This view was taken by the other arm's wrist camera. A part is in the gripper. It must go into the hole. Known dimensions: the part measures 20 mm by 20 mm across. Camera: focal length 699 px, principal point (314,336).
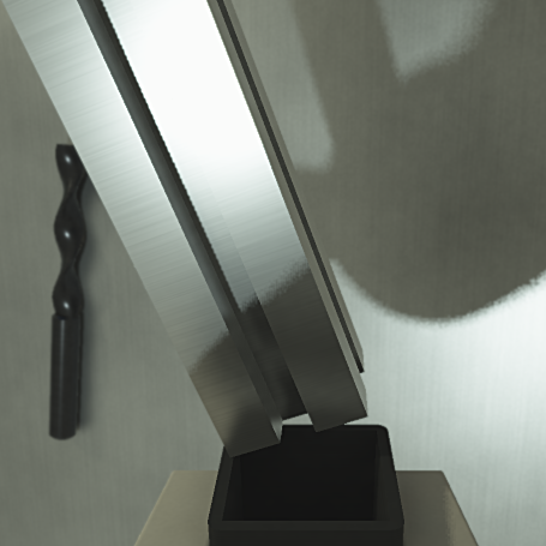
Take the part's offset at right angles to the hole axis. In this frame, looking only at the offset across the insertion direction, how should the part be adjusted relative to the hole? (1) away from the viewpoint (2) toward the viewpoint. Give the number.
2

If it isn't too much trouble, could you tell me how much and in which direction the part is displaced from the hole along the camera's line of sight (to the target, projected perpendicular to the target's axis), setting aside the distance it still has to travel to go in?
12.6 mm away from the camera

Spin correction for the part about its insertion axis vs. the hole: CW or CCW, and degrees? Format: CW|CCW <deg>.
CCW 2

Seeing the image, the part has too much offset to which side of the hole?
The left

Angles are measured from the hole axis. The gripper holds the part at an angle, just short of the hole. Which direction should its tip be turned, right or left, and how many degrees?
Left, 20 degrees

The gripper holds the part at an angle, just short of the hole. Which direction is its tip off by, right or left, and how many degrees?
Right, 20 degrees
